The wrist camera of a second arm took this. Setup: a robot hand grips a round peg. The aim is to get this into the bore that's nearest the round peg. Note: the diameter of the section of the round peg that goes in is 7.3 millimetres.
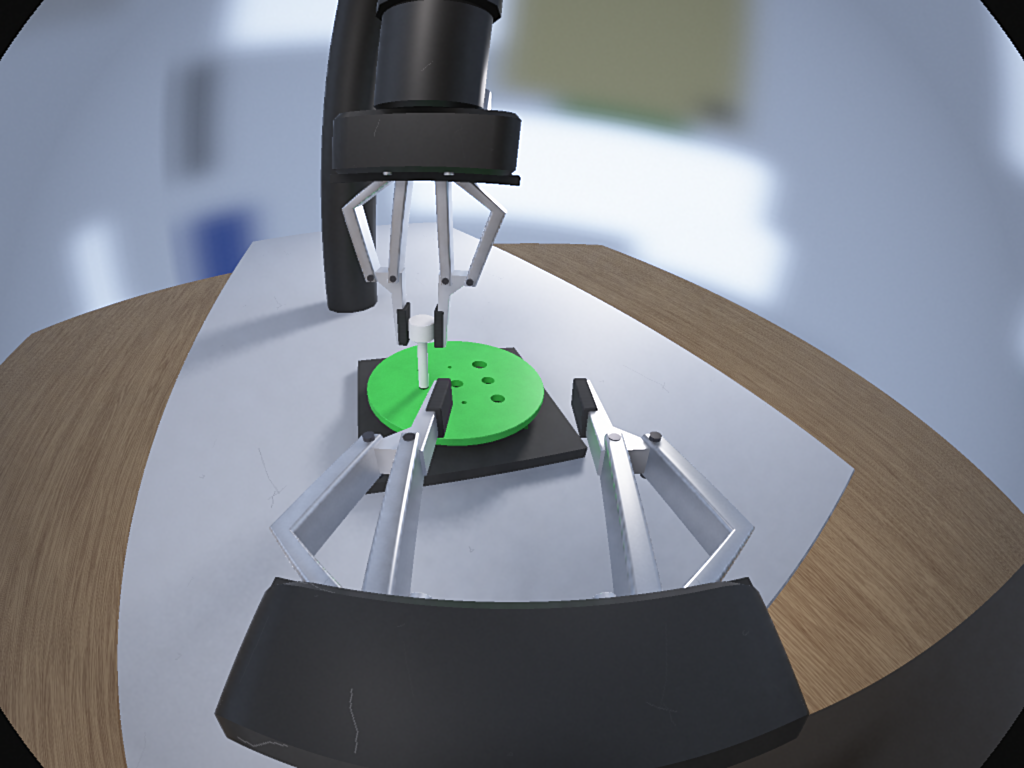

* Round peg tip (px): (423, 385)
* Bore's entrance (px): (423, 386)
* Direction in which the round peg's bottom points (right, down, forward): [-0.10, 0.82, 0.56]
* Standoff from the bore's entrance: 1.4 mm
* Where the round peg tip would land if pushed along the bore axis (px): (423, 387)
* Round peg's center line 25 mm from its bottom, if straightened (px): (423, 356)
